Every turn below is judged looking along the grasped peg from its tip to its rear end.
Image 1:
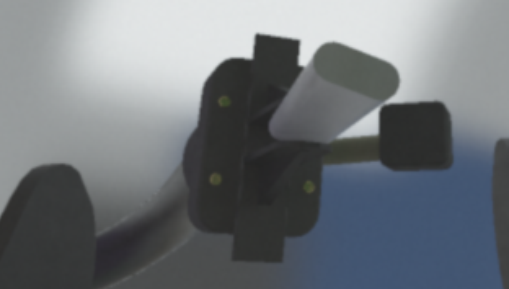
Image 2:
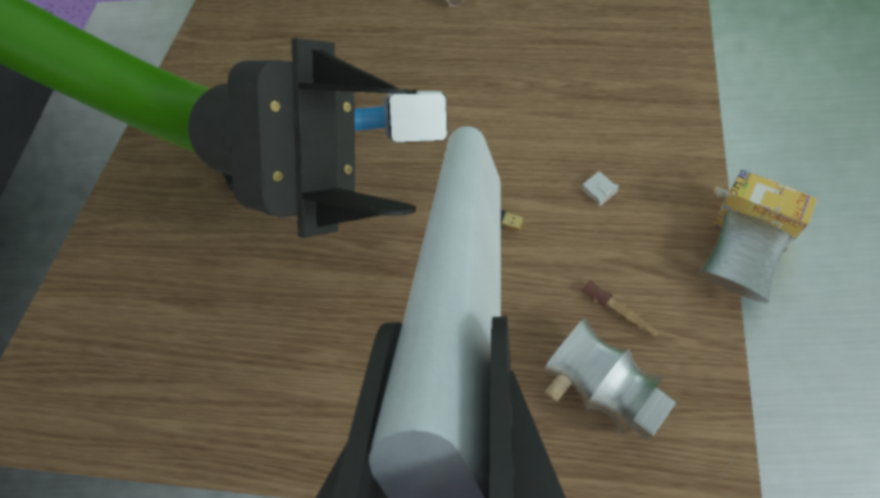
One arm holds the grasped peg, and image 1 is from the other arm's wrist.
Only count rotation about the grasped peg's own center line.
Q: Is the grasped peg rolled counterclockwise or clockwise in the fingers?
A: Clockwise
